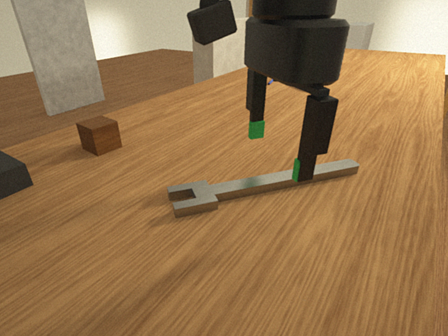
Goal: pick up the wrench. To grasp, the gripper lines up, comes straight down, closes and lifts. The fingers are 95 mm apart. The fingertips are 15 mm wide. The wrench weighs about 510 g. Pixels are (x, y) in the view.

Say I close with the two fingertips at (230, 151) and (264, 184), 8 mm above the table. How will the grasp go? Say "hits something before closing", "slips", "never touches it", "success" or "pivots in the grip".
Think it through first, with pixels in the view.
Way in: a finger hits the wrench at (271, 181).
Answer: hits something before closing
